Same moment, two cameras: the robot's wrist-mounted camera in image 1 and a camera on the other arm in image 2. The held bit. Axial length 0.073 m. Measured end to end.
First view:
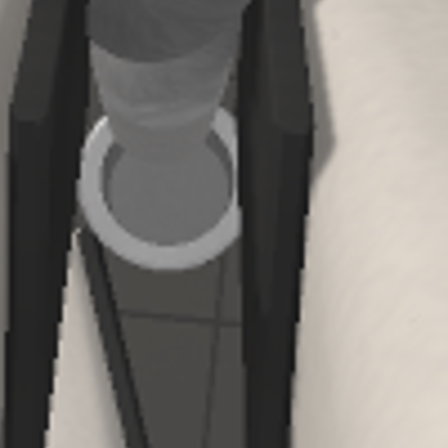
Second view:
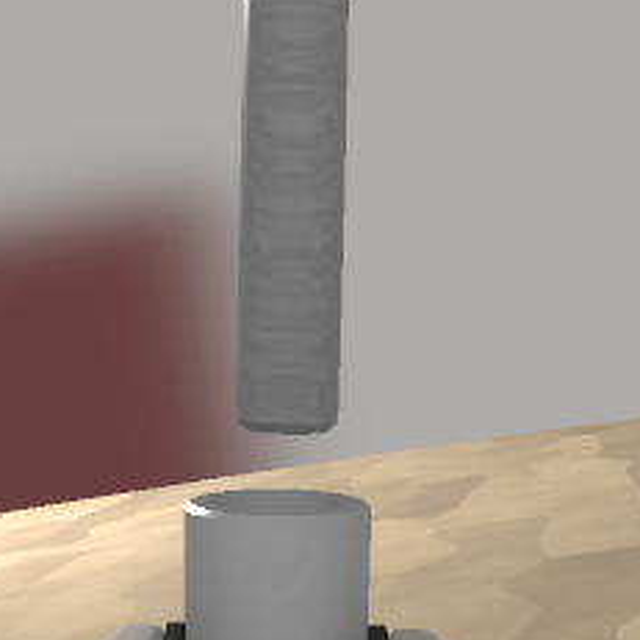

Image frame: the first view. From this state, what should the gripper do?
Move the held bit 4.4 mm toward the bottom of the picture. Then push it straight in.
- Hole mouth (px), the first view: [167, 179]
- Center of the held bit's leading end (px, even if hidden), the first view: [160, 111]
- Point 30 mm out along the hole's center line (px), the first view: [164, 150]
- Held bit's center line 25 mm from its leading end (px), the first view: [161, 73]
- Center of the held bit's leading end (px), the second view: [286, 430]
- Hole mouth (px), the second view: [278, 501]
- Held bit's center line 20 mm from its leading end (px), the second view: [293, 152]
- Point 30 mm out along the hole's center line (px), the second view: [282, 66]
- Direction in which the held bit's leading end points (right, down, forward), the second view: [-0.02, 0.97, 0.23]
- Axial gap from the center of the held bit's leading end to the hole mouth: 4.5 mm
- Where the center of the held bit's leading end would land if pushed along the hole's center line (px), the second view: [285, 492]
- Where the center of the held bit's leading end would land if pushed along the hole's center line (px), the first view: [160, 117]
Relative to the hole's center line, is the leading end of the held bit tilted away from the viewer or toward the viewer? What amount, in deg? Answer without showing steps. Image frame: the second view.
0 deg
